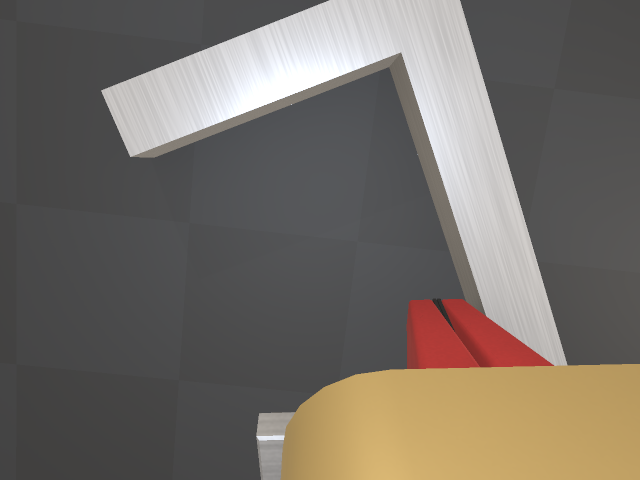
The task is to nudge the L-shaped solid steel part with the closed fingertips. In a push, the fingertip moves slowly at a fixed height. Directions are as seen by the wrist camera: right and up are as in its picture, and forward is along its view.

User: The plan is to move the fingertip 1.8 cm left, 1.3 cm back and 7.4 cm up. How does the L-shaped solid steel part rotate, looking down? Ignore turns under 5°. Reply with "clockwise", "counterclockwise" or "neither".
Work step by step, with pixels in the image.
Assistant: The push goes from (434, 312) to (376, 27).
In the image, it goes mostly up.
The center of mass is at (404, 174).
The push's line passes through the center of mass.
Pushing up, through the center of mass, slides it with almost no turn.
Answer: neither

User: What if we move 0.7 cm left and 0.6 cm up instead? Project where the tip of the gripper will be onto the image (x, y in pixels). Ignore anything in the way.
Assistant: (408, 290)
